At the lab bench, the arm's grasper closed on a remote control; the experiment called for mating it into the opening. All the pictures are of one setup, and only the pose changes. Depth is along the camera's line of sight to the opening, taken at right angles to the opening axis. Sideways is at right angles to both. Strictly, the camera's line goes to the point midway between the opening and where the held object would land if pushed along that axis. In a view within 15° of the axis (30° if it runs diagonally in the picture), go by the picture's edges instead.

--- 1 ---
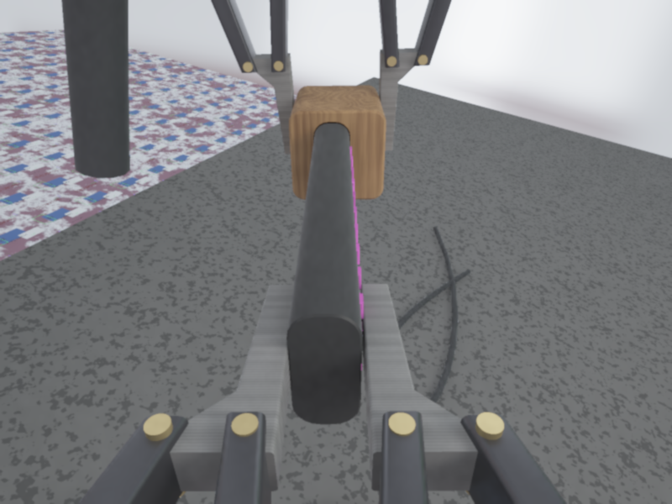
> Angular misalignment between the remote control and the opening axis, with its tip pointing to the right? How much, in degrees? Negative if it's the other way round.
0
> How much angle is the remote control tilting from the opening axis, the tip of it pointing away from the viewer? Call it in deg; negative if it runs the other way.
0
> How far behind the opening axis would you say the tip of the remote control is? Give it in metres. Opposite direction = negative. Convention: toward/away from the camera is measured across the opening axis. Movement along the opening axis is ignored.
0.0000
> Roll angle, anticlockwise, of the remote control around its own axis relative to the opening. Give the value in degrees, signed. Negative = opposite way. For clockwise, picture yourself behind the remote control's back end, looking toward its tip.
0

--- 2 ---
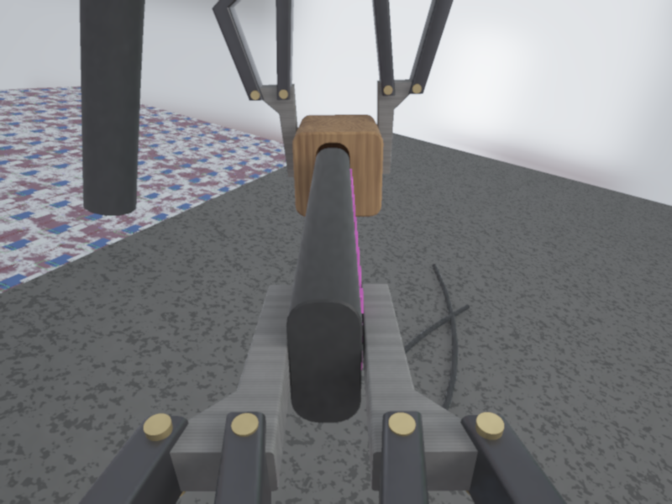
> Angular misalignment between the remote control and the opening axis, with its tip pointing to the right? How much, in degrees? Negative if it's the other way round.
0
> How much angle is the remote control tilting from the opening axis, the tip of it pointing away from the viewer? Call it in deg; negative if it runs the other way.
0
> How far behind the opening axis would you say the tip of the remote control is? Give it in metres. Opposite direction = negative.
0.0000
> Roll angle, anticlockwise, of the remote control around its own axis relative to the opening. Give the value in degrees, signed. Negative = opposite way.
0

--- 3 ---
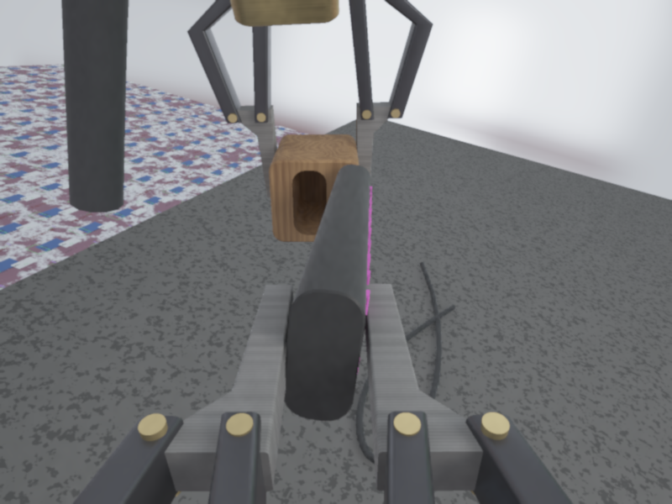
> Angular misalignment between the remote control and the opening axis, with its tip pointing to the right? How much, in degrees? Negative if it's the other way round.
5
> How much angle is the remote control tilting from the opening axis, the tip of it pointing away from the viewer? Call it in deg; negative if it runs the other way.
6
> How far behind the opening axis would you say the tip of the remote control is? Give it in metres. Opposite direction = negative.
-0.0051
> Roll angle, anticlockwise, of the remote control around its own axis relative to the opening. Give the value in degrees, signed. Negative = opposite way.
-6

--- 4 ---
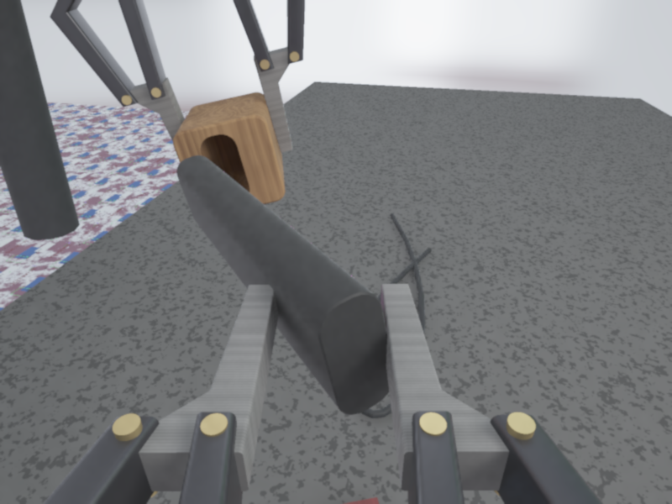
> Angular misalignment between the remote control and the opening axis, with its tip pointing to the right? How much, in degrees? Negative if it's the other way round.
-18
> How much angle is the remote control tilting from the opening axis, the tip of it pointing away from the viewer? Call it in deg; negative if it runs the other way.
12
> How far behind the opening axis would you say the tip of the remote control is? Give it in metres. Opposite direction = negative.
0.0085
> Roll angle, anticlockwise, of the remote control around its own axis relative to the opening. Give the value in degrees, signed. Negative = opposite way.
0

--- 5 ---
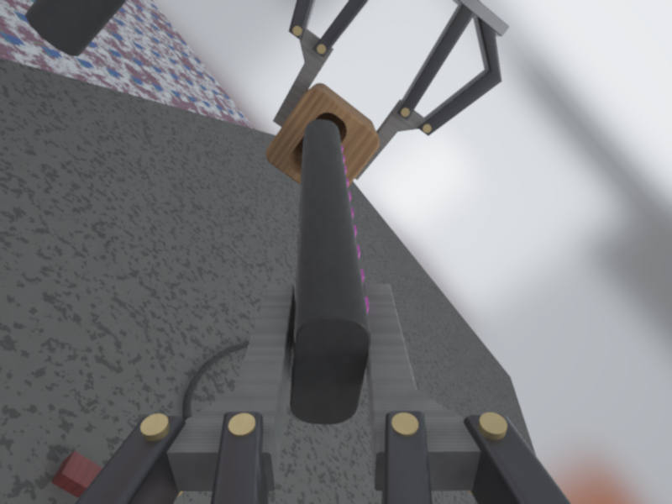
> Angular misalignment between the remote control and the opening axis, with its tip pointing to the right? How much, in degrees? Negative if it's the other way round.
-4
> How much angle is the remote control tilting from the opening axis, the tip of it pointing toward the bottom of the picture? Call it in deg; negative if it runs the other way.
-10
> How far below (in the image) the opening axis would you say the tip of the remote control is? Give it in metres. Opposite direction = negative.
0.0016
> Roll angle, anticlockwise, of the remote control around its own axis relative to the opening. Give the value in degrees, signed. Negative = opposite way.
31

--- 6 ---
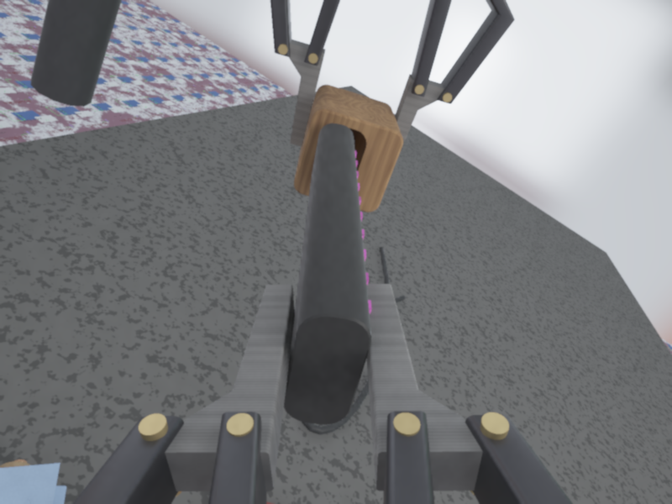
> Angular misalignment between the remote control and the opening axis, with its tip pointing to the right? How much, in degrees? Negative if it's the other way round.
0
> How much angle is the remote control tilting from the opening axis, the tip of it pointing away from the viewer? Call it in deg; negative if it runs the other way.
0
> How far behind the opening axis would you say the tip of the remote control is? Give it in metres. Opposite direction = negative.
-0.0031
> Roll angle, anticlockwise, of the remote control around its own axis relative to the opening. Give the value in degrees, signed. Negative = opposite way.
6

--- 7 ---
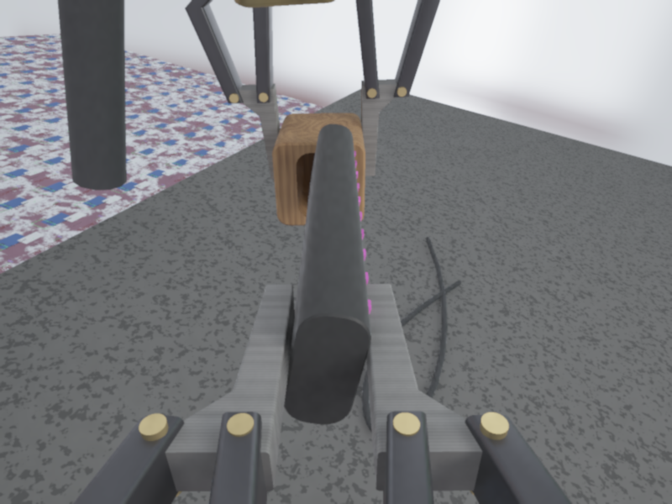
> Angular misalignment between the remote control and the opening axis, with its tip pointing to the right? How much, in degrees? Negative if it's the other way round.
0
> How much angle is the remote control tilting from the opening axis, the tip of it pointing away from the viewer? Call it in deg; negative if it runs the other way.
0
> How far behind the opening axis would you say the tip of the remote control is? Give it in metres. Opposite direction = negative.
-0.0156
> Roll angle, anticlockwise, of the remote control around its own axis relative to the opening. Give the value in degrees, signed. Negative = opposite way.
-11

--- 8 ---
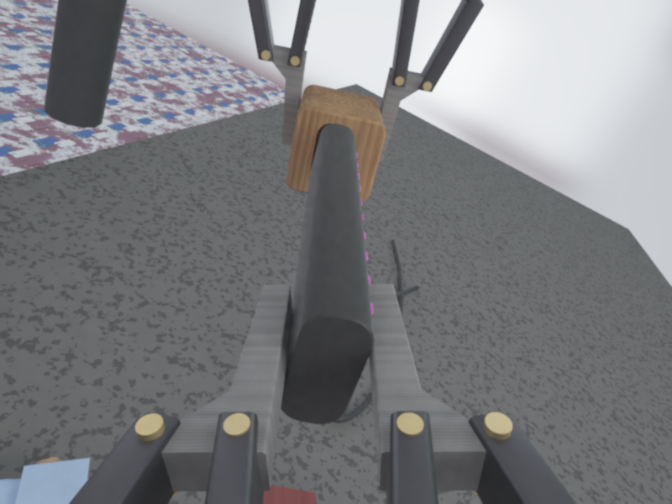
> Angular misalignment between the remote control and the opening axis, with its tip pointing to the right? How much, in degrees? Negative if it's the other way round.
0
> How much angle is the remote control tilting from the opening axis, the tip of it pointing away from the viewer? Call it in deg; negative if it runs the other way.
0
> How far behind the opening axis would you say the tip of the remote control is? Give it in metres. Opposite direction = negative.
-0.0048
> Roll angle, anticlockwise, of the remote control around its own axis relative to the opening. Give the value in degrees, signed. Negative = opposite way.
-4
